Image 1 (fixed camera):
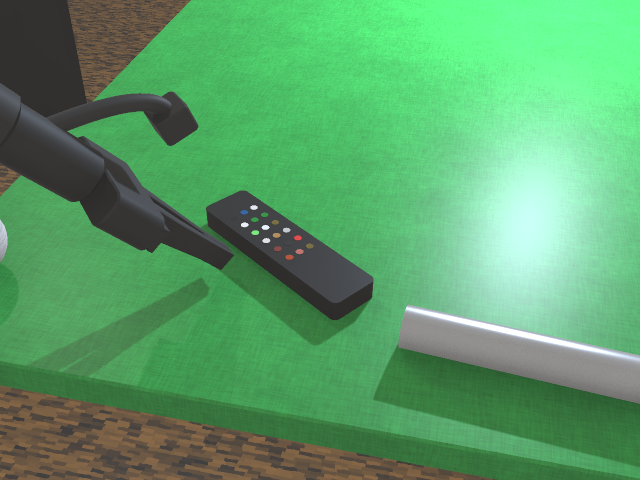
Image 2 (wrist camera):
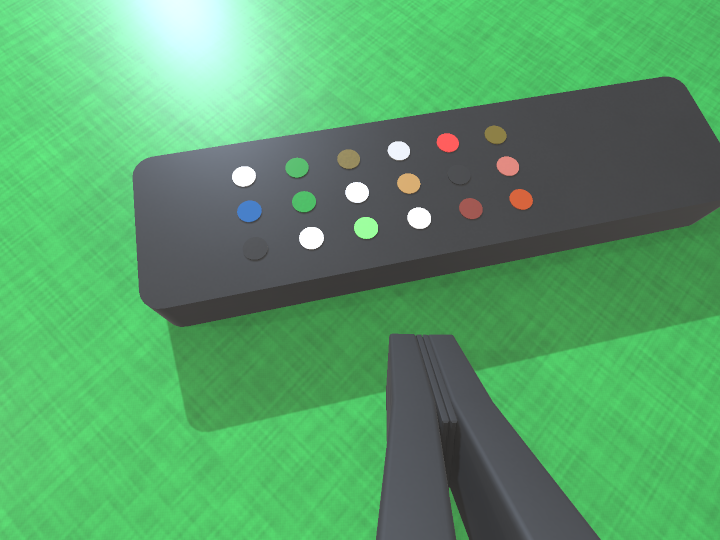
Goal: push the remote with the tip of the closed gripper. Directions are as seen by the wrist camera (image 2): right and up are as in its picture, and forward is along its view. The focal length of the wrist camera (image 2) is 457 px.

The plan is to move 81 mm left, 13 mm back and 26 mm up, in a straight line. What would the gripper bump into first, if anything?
Nothing

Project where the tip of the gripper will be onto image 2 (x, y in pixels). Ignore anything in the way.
(89, 267)

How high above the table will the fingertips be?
33 mm

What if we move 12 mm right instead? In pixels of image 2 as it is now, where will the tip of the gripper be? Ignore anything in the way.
(462, 364)
